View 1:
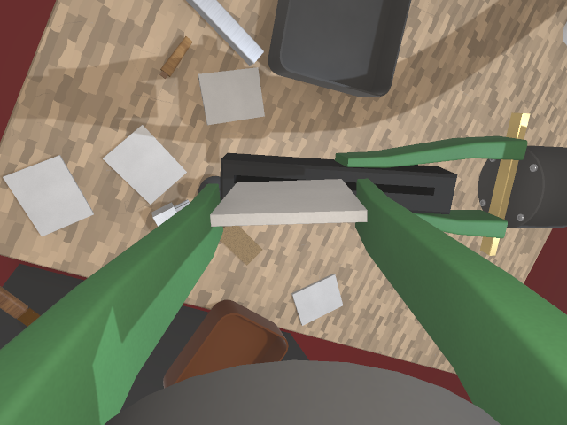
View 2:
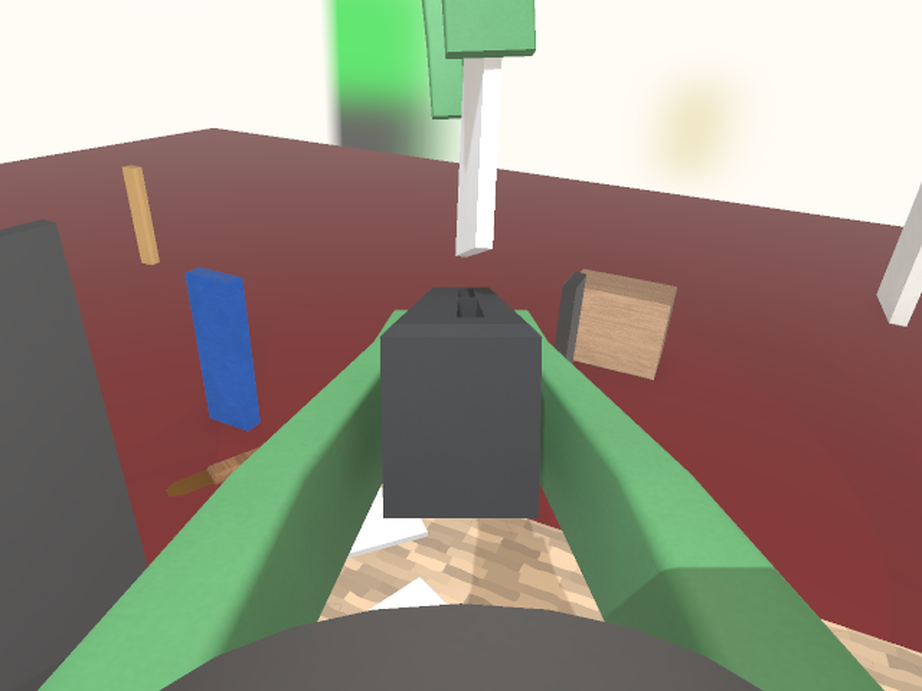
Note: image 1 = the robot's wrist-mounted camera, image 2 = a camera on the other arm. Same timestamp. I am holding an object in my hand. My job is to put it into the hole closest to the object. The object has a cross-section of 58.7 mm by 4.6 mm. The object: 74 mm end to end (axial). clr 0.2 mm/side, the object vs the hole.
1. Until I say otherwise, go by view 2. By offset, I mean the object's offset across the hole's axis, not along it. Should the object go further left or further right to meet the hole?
left
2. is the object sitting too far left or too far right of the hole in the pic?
too far right
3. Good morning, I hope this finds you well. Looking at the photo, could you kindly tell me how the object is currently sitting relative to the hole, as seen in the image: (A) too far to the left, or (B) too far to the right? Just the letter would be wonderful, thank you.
B
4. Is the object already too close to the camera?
Yes
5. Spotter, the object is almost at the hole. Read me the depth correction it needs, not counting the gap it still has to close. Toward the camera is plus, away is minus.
-2.9 mm
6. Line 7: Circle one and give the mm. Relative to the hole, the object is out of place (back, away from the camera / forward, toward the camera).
Forward, toward the camera, 2.9 mm
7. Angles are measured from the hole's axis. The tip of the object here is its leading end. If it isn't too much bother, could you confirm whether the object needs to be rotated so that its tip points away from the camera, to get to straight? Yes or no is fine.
Yes
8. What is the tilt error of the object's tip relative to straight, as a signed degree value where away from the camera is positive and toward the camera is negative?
-2°
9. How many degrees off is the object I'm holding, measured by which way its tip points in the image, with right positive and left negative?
-2°
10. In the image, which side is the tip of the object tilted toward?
Left
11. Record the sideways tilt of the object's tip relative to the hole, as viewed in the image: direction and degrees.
Left, 2°
